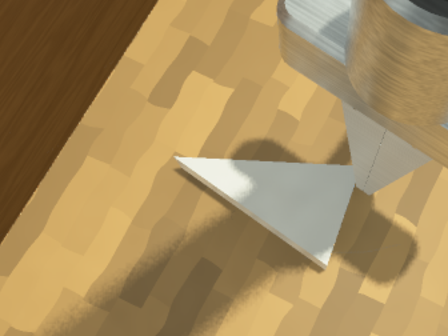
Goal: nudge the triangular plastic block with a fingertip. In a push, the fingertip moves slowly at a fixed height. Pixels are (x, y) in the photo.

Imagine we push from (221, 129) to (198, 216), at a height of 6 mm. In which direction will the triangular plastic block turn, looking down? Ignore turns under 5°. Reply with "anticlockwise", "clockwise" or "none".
anticlockwise
